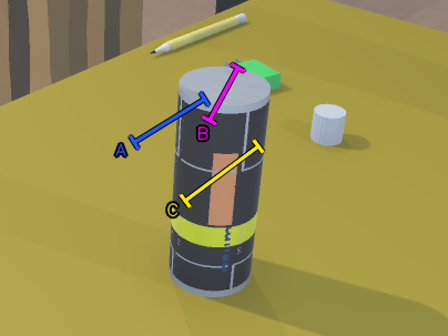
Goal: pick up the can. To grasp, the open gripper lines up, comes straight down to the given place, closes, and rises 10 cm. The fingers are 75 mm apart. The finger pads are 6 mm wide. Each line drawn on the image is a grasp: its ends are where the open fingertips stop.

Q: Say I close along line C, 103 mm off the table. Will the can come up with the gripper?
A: No
